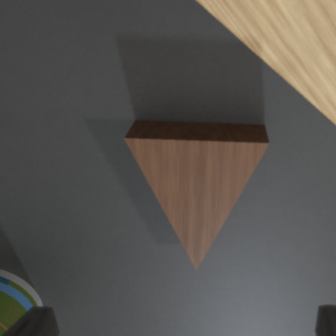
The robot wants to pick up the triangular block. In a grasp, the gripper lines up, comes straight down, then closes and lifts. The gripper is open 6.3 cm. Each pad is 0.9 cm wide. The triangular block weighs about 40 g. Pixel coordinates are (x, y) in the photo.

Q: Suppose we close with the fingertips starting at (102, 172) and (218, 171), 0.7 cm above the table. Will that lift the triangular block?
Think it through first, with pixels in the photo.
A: Way in: a finger hits the triangular block at (218, 194).
Answer: No
